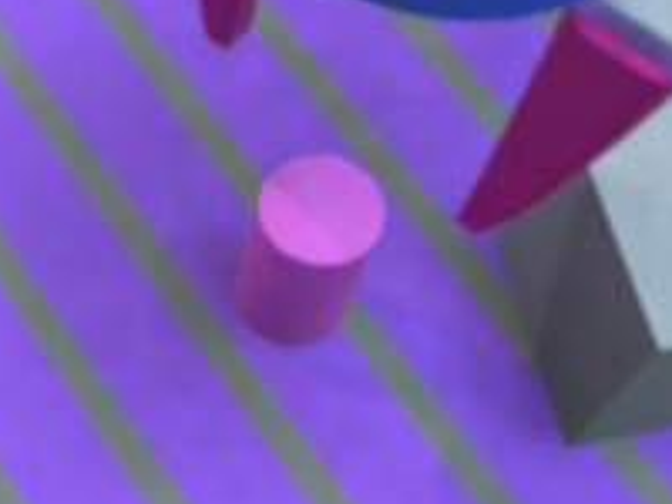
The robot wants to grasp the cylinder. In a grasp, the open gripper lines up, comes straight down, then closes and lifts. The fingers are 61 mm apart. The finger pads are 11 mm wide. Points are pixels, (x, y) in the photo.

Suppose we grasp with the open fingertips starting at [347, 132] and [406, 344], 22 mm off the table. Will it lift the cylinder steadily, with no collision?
No.
